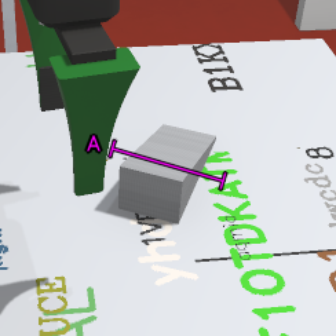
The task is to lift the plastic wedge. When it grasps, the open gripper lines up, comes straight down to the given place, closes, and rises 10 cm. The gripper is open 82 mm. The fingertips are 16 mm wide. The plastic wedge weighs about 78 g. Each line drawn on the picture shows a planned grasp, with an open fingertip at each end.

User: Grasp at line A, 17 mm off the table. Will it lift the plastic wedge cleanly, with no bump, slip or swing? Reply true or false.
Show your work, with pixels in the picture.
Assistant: Open fingertips: (112, 148) and (222, 181)
Way in: clear.
The fingers overlap it by 10 mm from their tips.
Width at the pads: 42 mm
Once gripped, the pads press on it about 5° from head-on.
Weight: about 78 g
Center of mass: (165, 169), 1 mm horizontally from the middle of where it's gripped
The pads can hold that.
Answer: true
